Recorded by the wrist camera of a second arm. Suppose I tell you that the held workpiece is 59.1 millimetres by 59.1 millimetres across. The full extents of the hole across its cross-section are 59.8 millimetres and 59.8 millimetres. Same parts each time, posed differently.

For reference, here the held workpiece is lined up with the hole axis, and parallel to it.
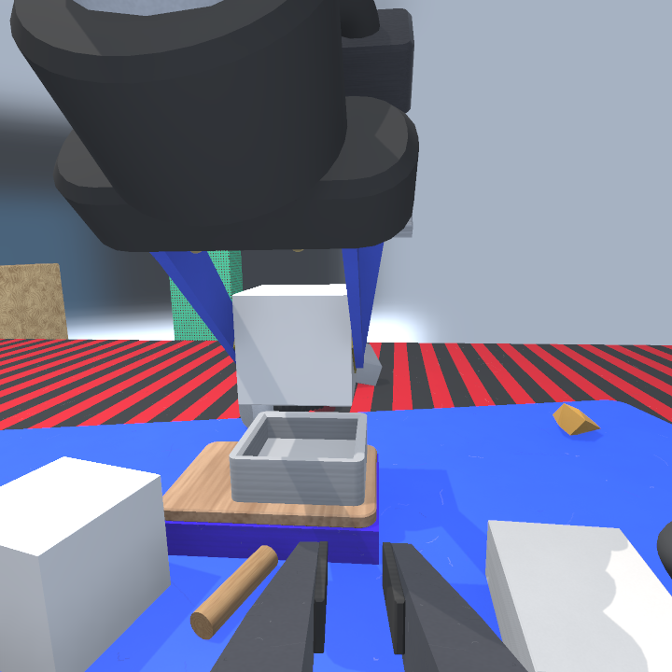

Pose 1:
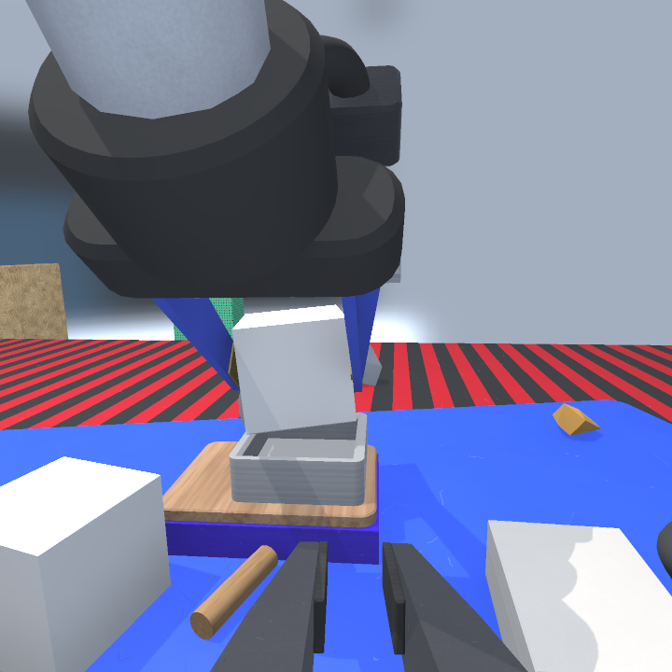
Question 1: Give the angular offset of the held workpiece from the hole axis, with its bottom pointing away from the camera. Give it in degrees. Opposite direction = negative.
-1
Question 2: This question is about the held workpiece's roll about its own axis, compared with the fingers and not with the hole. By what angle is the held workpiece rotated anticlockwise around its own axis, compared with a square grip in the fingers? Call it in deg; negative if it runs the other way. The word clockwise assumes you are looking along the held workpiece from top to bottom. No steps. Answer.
10
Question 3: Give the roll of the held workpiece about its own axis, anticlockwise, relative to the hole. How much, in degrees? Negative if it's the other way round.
10
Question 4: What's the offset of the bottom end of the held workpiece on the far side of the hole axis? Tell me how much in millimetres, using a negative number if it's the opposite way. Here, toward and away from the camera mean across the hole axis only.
6.6
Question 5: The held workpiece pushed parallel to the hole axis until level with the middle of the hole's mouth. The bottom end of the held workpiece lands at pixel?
[301, 428]
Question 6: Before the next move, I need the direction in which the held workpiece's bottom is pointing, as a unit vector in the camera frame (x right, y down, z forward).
[0.09, 0.98, 0.18]

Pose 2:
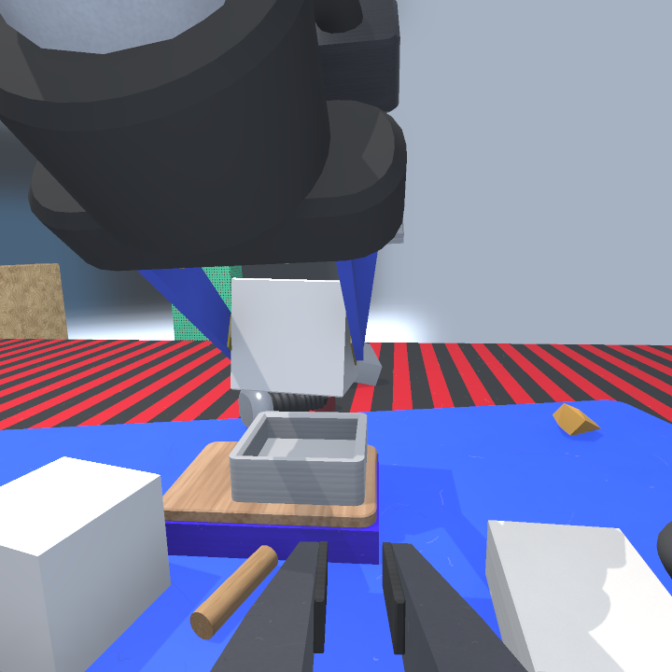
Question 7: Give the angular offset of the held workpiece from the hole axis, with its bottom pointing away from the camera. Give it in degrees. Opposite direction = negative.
-5
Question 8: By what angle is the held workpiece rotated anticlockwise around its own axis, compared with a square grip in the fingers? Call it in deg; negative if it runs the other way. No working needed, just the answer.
-5
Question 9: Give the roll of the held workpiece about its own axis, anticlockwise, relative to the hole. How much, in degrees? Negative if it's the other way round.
-5
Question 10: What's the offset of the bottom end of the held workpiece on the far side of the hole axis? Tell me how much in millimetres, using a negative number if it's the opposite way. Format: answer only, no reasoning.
-2.1
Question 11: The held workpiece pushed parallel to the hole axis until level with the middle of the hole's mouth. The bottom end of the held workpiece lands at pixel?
[301, 434]
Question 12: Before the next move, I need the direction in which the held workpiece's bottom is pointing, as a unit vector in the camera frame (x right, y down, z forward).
[-0.03, 0.99, 0.10]

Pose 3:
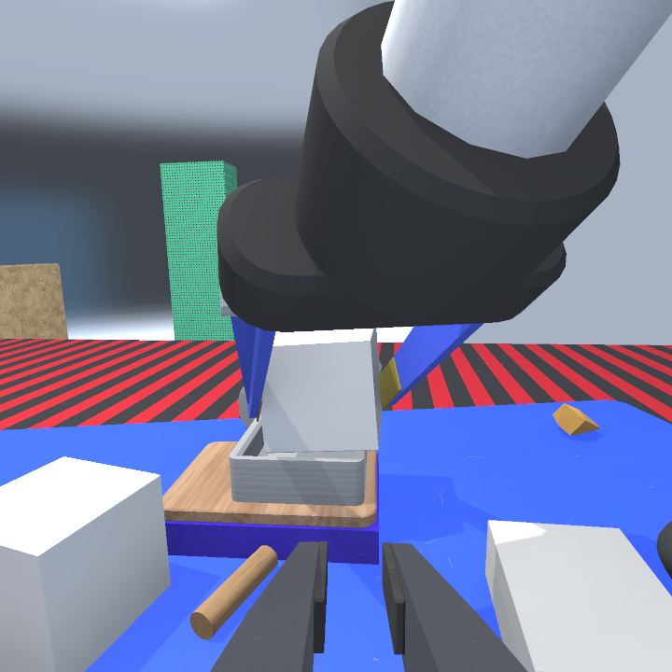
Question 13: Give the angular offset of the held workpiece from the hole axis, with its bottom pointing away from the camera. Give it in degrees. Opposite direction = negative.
-1
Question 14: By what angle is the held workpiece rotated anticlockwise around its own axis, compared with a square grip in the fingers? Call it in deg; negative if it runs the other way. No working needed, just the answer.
-22
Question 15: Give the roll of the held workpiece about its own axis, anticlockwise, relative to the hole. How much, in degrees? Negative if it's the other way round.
-2
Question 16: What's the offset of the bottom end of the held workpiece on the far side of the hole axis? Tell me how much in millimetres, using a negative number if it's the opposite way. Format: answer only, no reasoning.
-5.7
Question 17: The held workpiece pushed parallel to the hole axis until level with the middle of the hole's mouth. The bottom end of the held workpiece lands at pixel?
[329, 436]
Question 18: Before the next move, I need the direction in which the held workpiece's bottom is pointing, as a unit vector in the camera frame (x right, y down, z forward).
[0.09, 0.98, 0.18]
